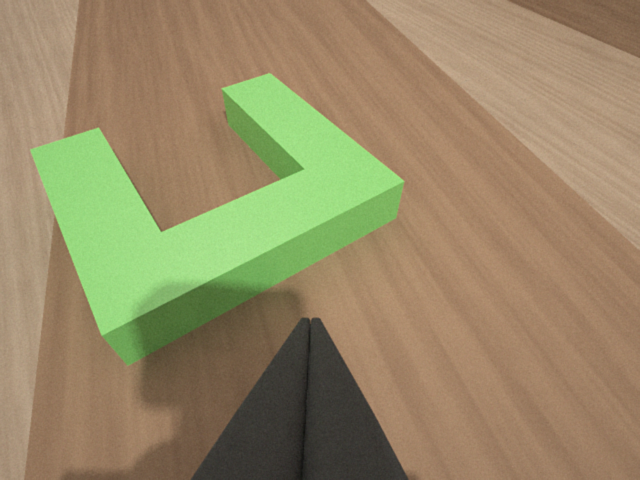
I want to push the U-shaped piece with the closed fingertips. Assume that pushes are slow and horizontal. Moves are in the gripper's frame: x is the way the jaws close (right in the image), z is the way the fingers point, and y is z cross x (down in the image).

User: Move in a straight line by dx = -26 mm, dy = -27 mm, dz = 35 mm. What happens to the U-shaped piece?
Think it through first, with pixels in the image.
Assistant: The push goes from (310, 331) to (244, 225).
In the image, it goes mostly up.
The center of mass is at (224, 195).
The push's line passes through the center of mass.
Pushing up, through the center of mass, slides it with almost no turn.
Answer: It slides along with almost no turn.

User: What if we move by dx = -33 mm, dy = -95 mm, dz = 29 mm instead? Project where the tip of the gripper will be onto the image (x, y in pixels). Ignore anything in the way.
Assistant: (216, 29)
